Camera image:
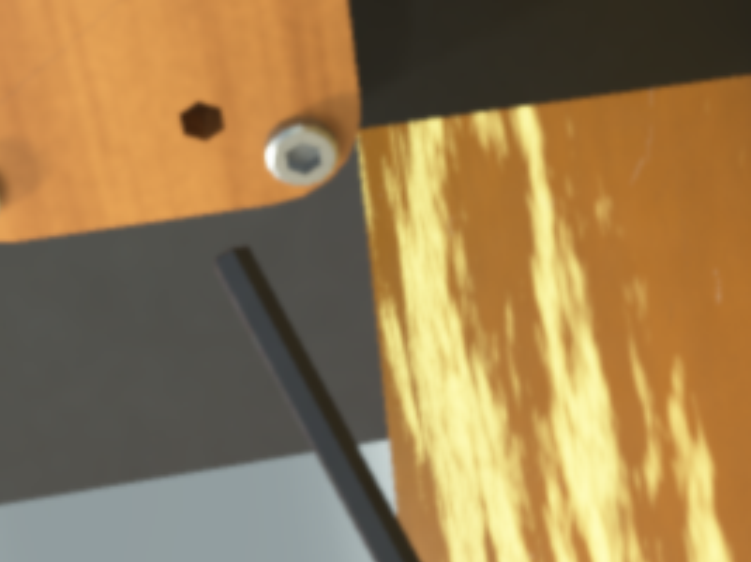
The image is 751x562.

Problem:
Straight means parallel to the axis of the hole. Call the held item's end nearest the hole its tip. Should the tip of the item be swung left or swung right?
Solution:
It should be swung right.
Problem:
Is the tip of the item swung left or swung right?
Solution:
It's swung left.
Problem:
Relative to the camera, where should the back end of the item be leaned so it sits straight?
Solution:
Toward the camera
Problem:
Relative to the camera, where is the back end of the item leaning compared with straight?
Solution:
Away from the camera
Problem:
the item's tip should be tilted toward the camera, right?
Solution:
no
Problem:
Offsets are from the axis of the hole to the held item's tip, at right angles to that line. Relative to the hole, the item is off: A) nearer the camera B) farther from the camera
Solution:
A
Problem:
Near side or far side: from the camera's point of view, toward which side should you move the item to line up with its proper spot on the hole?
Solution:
Far side
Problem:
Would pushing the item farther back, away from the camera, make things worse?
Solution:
No
